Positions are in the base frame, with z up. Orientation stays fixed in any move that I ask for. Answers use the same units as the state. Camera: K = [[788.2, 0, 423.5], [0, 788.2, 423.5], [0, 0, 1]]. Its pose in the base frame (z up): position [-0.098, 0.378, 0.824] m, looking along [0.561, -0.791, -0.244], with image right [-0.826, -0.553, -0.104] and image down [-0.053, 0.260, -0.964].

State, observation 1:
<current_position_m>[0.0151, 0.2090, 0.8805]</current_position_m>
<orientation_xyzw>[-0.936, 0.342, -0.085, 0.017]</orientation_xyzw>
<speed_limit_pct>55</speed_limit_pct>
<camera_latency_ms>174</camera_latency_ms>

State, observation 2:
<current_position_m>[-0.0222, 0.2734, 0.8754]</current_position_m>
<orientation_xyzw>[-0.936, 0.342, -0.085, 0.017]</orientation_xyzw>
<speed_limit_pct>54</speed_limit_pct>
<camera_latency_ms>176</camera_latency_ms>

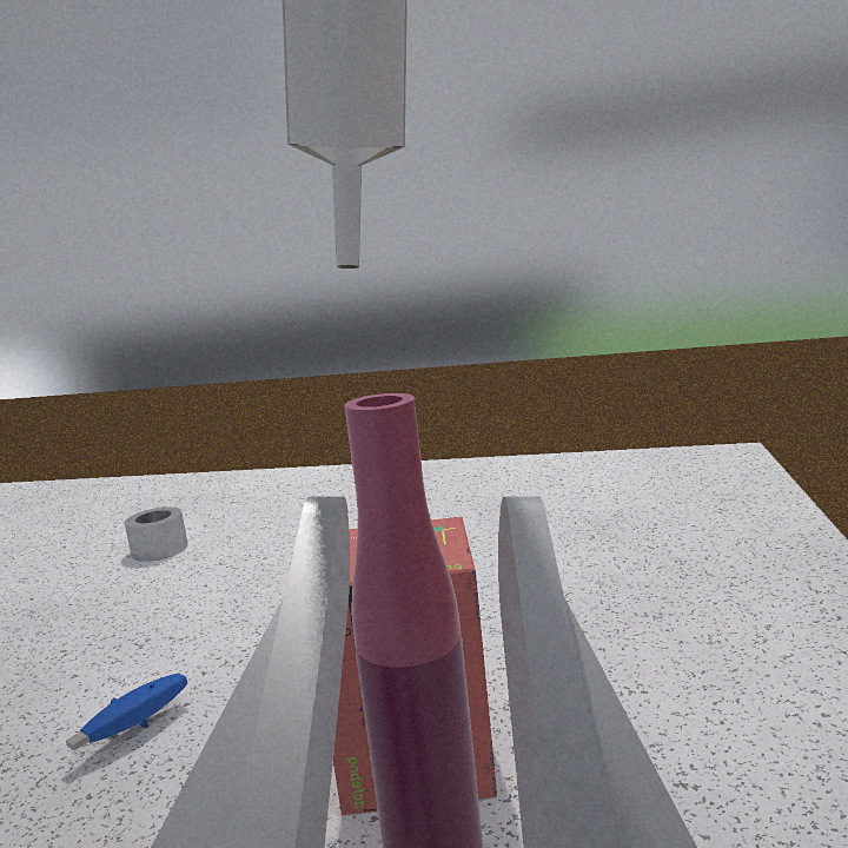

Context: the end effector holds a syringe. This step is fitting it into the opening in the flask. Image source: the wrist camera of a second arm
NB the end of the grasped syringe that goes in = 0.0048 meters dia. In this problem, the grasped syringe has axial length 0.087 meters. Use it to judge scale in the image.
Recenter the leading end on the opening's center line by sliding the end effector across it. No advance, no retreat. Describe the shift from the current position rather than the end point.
[0.0027, -0.0075, 0.0000]
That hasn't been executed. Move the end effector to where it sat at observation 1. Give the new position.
[0.0151, 0.2090, 0.8805]
